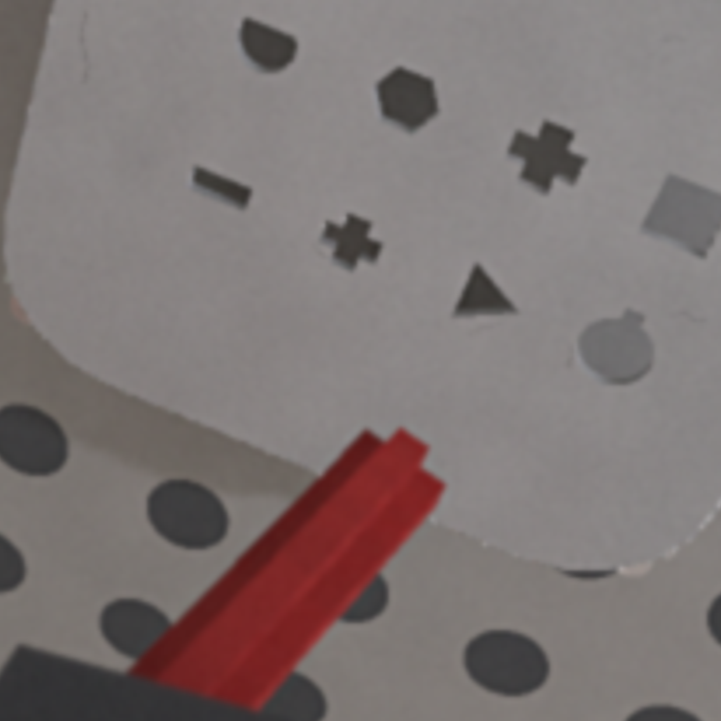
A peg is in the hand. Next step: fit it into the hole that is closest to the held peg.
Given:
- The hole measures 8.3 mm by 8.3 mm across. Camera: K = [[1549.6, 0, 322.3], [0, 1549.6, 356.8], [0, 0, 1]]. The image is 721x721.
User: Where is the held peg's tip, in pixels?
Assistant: [402, 465]

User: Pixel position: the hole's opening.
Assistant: [545, 158]

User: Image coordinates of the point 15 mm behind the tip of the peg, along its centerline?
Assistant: [285, 592]

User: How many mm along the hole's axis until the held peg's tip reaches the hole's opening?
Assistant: 66 mm

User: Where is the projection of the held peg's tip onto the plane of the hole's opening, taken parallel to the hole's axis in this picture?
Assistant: [520, 124]

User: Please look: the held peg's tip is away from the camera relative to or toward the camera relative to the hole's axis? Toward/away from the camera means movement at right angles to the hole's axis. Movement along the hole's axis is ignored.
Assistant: toward

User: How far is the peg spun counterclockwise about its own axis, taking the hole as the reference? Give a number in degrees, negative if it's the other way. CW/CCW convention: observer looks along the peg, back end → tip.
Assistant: -1

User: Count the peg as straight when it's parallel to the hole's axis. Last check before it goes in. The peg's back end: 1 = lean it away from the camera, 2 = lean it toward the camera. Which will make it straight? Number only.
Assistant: 2

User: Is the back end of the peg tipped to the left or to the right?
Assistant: left

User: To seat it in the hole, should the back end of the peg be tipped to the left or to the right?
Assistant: right

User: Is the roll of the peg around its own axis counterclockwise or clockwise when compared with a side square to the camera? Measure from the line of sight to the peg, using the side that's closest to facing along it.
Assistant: counterclockwise
